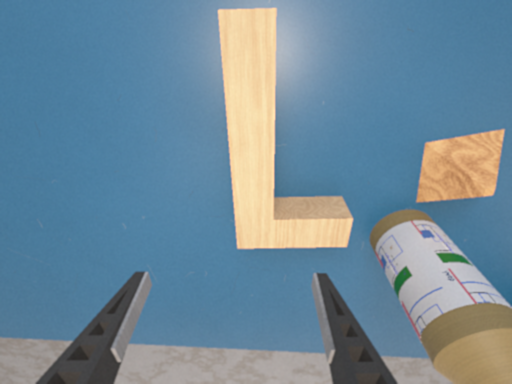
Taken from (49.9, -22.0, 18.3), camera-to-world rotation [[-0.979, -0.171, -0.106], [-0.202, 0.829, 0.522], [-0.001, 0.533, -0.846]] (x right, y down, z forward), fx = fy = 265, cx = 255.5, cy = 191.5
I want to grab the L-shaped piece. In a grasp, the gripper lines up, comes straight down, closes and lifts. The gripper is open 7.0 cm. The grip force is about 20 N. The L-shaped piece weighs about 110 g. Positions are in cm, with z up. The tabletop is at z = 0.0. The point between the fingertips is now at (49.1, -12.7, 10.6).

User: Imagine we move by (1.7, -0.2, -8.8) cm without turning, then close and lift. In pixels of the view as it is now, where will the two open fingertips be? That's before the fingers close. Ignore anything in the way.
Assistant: (167, 171) and (267, 172)

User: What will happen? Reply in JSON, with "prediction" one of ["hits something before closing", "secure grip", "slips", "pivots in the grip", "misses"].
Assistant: {"prediction": "hits something before closing"}
